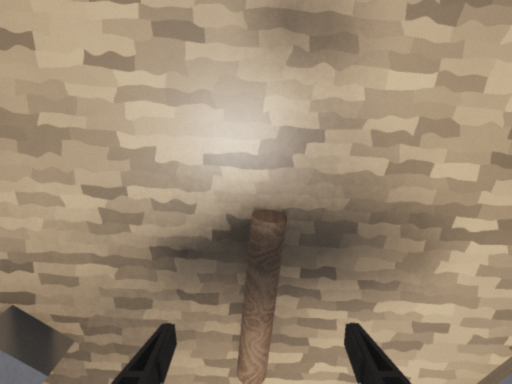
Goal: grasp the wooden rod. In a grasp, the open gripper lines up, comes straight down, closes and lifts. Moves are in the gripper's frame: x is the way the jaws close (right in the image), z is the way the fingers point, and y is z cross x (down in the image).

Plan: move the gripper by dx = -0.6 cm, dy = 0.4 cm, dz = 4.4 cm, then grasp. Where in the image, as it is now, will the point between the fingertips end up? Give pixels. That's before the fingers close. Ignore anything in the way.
(249, 285)

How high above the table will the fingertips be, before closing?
1.8 cm

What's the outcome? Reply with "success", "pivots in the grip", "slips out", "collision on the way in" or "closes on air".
slips out

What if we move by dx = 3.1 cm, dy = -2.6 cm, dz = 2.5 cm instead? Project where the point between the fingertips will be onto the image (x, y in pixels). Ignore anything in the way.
(316, 258)

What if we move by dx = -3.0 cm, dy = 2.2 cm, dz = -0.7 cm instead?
(198, 381)
